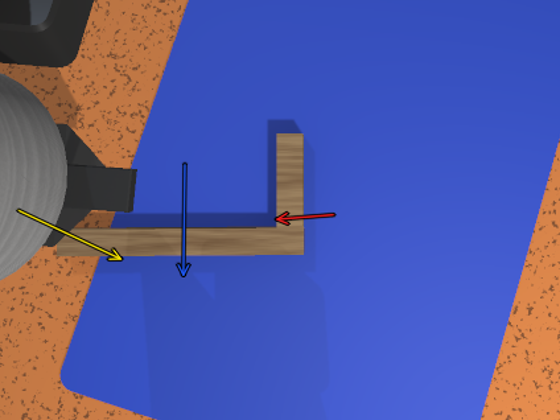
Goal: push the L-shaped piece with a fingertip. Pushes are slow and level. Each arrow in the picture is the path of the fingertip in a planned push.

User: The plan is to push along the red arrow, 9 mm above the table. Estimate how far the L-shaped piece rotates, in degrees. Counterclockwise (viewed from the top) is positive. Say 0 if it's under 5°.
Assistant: 0
